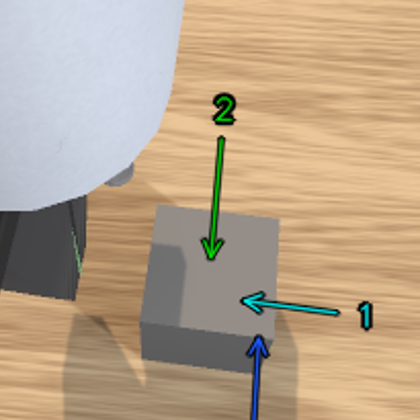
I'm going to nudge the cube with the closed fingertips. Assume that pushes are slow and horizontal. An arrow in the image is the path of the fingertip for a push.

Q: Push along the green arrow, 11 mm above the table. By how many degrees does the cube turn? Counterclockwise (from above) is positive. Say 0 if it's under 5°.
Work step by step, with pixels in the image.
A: The push goes from (221, 138) to (210, 257).
In the image, it goes mostly down.
The center of mass is at (208, 291). Projected to the push's height, it's at (207, 295).
The push's line passes through the center of mass.
Pushing down, through the center of mass, slides it with almost no turn.
Answer: 0
